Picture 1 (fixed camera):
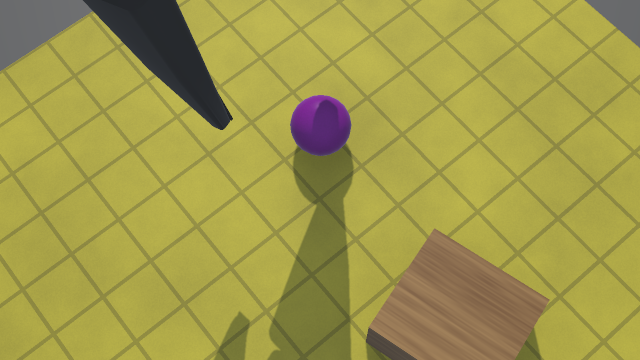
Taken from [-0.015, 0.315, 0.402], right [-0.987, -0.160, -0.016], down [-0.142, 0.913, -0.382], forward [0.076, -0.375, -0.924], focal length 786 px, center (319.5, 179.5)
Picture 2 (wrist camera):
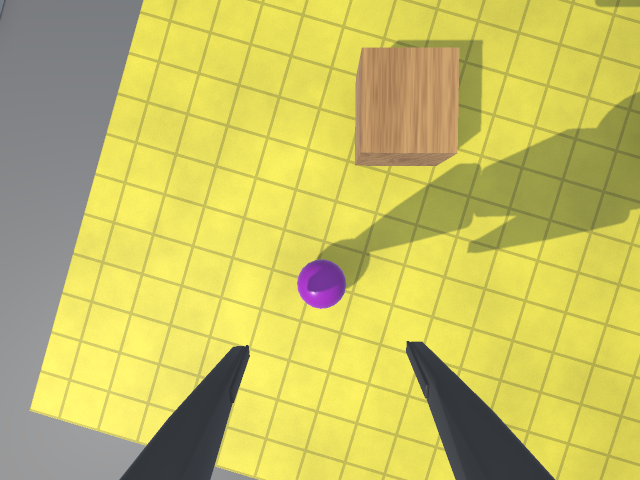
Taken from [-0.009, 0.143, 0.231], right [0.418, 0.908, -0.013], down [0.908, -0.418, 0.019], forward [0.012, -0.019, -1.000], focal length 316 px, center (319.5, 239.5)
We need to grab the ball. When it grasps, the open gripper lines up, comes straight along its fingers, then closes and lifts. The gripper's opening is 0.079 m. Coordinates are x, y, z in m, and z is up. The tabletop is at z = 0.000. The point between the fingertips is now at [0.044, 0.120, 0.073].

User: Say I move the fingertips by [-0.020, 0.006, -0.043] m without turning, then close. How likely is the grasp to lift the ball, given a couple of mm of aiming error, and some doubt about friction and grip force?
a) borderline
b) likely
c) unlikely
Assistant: c

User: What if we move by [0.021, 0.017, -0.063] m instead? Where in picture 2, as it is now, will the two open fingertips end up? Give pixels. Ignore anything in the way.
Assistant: [304, 334] and [416, 331]

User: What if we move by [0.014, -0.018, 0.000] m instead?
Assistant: [229, 389] and [385, 385]

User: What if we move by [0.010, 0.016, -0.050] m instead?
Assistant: [295, 326] and [414, 323]

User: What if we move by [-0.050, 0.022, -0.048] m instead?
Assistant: [265, 240] and [386, 236]
